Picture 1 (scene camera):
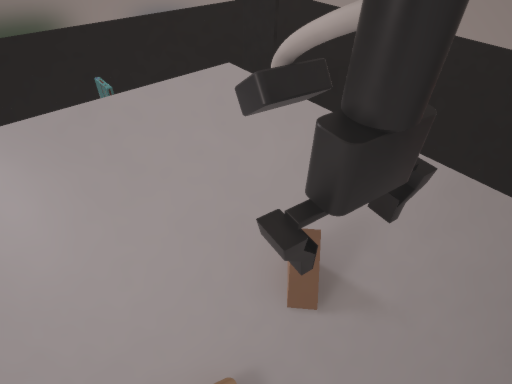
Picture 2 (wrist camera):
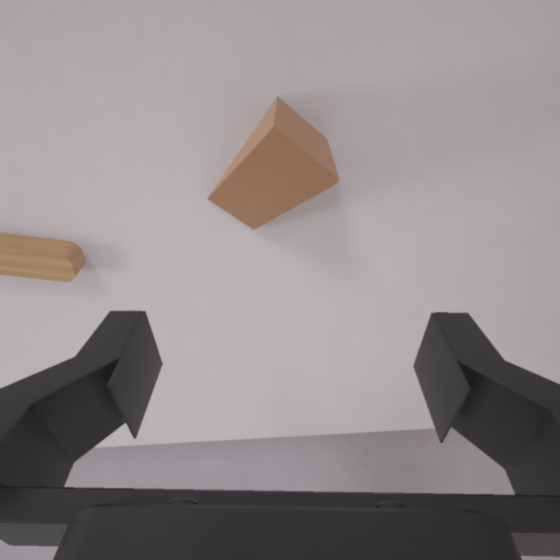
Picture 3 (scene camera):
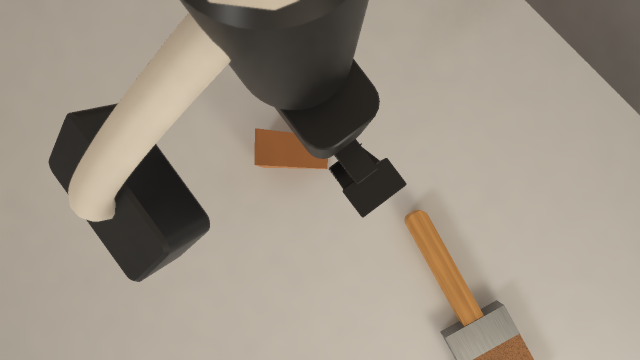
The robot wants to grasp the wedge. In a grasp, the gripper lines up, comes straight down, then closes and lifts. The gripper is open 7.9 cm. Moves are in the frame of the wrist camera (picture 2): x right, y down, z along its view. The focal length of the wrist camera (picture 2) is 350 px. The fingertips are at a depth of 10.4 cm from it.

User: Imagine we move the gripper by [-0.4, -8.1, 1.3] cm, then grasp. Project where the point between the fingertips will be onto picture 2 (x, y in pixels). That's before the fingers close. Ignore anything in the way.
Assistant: [274, 89]

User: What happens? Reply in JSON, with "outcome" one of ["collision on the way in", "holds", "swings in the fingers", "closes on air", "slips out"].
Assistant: {"outcome": "slips out"}
